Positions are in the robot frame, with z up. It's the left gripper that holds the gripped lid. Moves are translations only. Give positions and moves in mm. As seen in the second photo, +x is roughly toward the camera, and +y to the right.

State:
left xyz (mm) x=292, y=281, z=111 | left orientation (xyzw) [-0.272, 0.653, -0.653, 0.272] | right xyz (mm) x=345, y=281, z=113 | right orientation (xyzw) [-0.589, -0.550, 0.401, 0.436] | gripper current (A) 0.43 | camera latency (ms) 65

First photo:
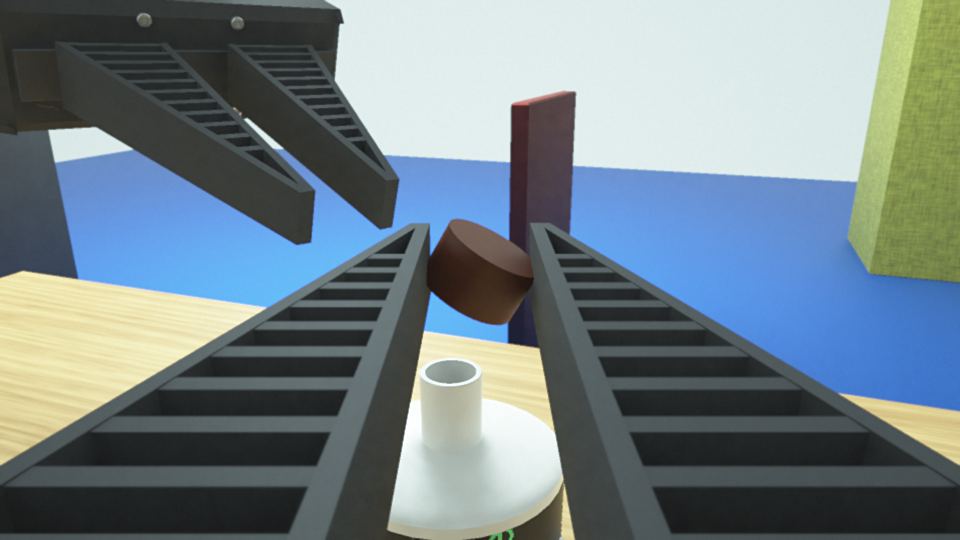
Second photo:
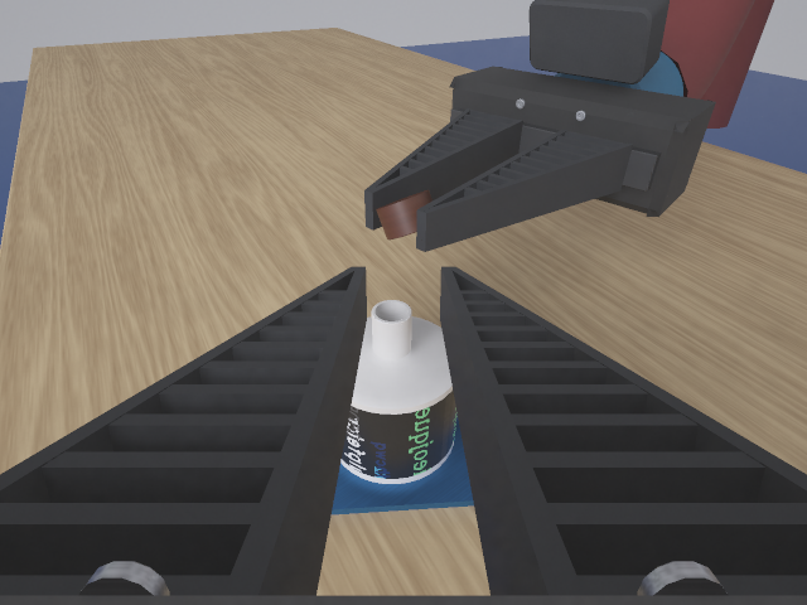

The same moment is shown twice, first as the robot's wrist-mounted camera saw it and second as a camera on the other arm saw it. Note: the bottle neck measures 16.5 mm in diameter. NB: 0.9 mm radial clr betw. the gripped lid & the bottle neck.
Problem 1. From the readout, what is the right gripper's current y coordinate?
281
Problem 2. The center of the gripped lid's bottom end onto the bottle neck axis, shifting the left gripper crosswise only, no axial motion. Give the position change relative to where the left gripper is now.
x=16, y=-10, z=0
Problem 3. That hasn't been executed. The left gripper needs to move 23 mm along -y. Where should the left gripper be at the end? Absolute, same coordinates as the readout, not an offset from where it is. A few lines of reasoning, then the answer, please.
Now at x=292, y=281, z=111
Move by x=0, y=-23, z=0
x: 292 + 0 = 292
y: 281 - 23 = 258
z: 111 + 0 = 111
So: x=292, y=258, z=111
